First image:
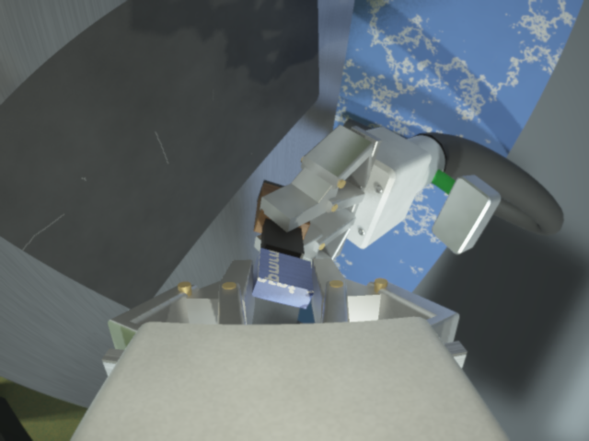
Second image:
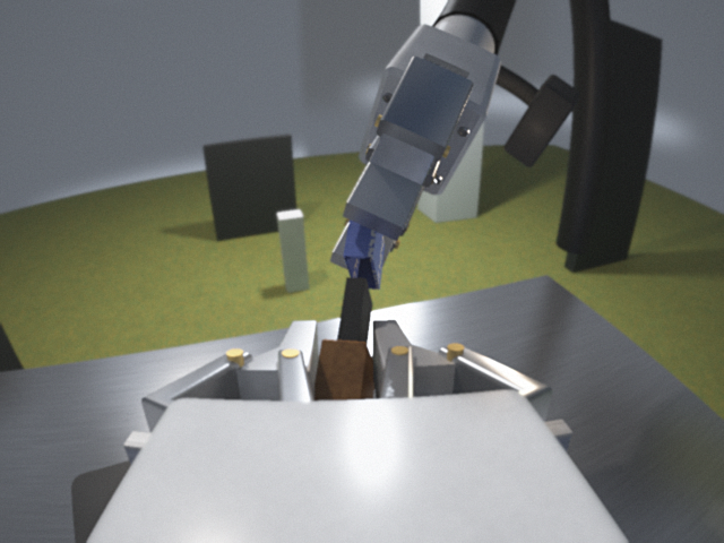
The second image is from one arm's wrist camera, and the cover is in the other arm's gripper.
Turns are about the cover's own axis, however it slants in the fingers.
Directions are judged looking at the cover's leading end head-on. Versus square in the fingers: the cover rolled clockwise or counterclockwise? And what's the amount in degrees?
counterclockwise, 20 degrees
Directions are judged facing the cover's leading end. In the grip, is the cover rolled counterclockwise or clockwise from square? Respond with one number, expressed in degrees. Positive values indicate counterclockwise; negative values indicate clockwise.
20
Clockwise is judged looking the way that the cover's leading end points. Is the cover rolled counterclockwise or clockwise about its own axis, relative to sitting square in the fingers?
clockwise
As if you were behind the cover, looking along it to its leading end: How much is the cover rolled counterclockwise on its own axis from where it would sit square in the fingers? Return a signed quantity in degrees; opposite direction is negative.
-20
